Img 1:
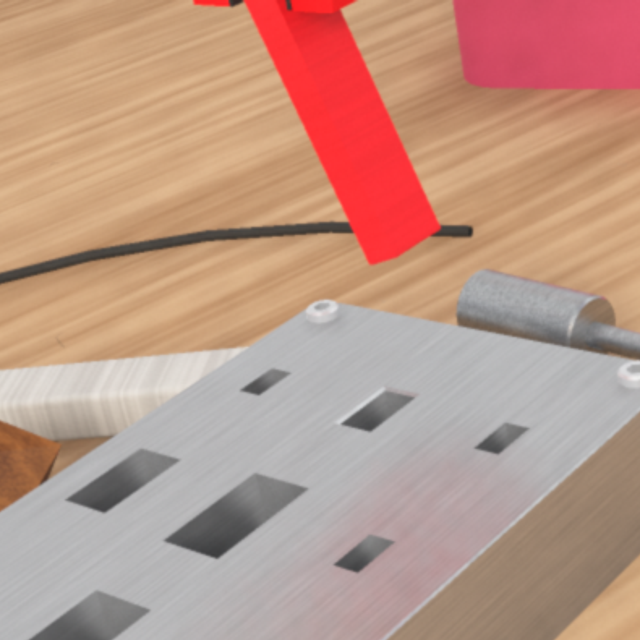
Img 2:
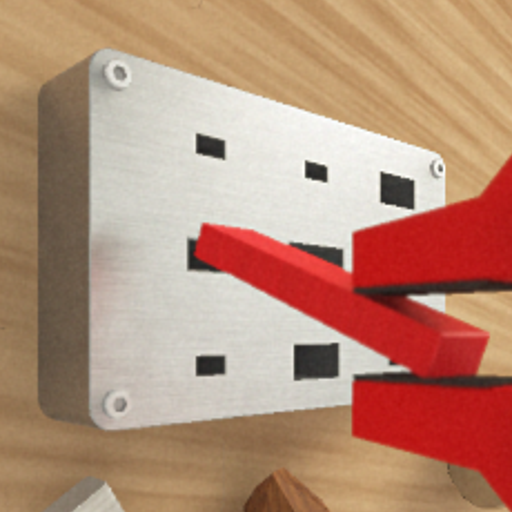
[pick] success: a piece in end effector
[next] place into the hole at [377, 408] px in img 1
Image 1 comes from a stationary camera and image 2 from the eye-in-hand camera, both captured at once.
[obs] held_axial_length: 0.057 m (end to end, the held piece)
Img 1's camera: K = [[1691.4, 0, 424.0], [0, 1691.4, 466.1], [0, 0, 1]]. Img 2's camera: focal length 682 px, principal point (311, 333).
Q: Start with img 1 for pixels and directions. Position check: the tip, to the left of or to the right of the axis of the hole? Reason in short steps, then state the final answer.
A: Tip at (406, 247), hole at (377, 408)
Gap along the axis ≈ 22.4 mm
Pushed straight in, it lands at (427, 370)
Its miss has a component of 56.0 px to the right
Scale that way ≈ 6.07 px/mm
Offset = 56.0 / 6.07 = 9.2 mm
So: Right

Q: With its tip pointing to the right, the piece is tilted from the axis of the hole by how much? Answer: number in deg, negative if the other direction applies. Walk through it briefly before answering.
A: Tip at (406, 247)
30 mm back along its center line: (324, 73)
If it were straight, that would be at (374, 66)
The difference has a component of 50.0 px to the left
At about 6.5 px/mm, that's 50.0 / 6.5 = 7.7 mm
Its tail end leans asin(7.7 / 30) = 15° that way, so its tip points to the right
So: 15

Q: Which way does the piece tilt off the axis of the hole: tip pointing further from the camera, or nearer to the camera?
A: Nearer

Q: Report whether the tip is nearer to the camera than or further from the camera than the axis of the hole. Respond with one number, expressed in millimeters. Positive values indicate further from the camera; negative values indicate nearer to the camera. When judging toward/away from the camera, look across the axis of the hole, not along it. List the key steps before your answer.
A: Img 1: tip at (406, 247), hole at (377, 408)
Img 2: tip at (223, 241), hole at (211, 256)
Let g be the gap along the axis, d the offset away from img 1's camera, and s the offset to the right in img 1
s ≈ 9.2 mm
In img 1 it looks 24.5 mm out along the axis: 0.88 g + 0.47 d - 0.01 s = 24.5
In img 2 it looks 2.6 mm out along the axis: 0.6 g - 0.68 d - 0.42 s = 2.6
Solving: g = 22.4 mm, d = 10.3 mm
So: 10.3
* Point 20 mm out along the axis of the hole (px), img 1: (355, 297)
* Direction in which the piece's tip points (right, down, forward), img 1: [0.42, 0.87, 0.25]
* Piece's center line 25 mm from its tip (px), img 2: (308, 282)
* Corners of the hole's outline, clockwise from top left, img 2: (189, 239), (232, 244), (232, 272), (189, 269)
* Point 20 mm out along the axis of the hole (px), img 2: (269, 248)
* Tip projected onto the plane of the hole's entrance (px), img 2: (158, 251)
